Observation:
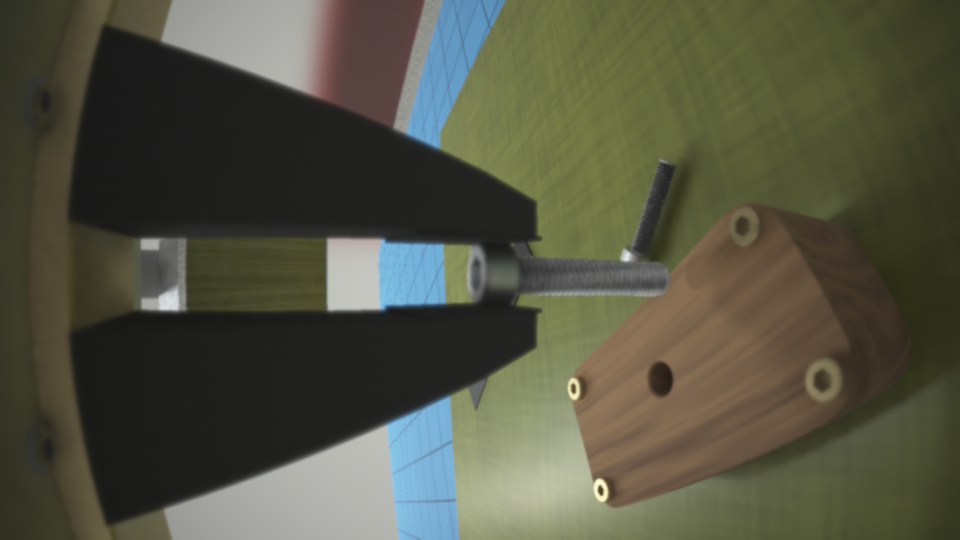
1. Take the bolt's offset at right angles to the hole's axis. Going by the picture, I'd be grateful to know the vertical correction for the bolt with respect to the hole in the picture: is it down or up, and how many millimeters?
Down, 19.0 mm

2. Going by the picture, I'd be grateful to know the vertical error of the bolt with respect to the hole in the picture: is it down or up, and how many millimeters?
Up, 19.0 mm

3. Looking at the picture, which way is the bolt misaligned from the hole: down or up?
Up

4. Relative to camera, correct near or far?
Far

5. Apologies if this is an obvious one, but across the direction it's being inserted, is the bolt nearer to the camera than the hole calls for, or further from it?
nearer

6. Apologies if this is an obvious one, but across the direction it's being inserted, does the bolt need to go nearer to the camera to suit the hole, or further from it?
further
